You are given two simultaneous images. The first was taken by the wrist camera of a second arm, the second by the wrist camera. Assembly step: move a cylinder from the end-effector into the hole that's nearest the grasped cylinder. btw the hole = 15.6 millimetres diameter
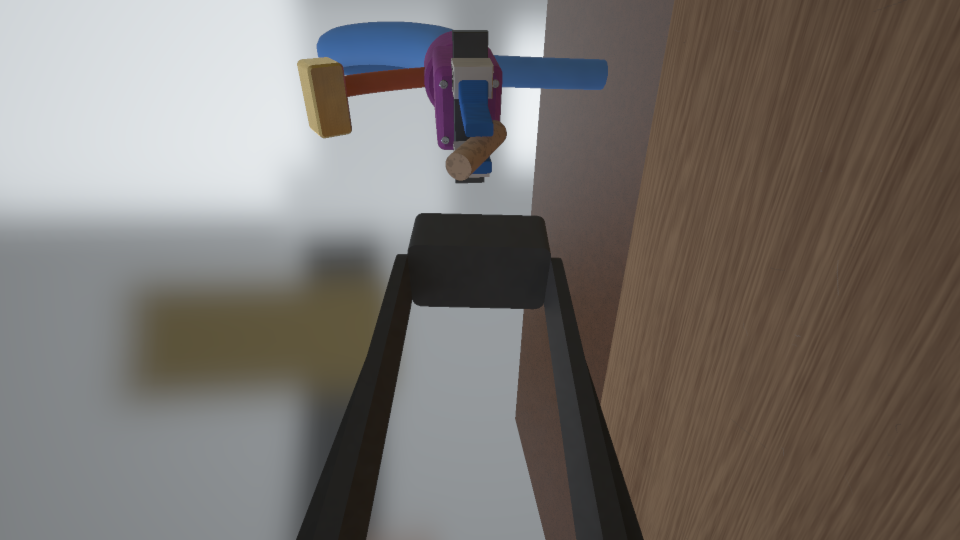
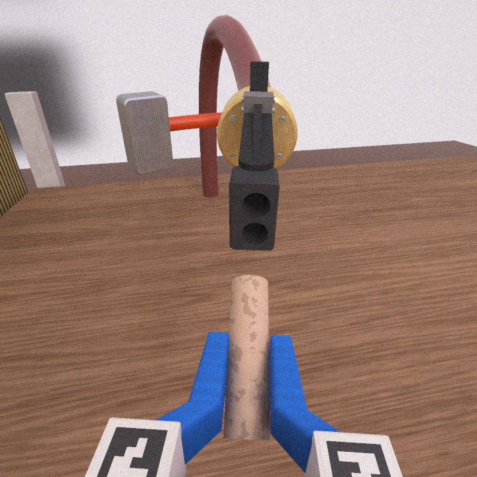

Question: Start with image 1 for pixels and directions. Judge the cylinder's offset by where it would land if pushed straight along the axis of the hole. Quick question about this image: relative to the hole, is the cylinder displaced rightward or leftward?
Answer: It's displaced leftward.
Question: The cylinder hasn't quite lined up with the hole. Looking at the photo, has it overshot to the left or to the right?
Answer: It has overshot to the left.
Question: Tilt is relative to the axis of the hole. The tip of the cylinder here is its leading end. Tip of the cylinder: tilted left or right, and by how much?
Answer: Left by 21.7°
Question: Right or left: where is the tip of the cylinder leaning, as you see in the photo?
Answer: left
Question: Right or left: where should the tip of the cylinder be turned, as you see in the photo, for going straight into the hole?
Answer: right
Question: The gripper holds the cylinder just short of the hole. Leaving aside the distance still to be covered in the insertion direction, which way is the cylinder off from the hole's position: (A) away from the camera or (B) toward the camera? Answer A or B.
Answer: B
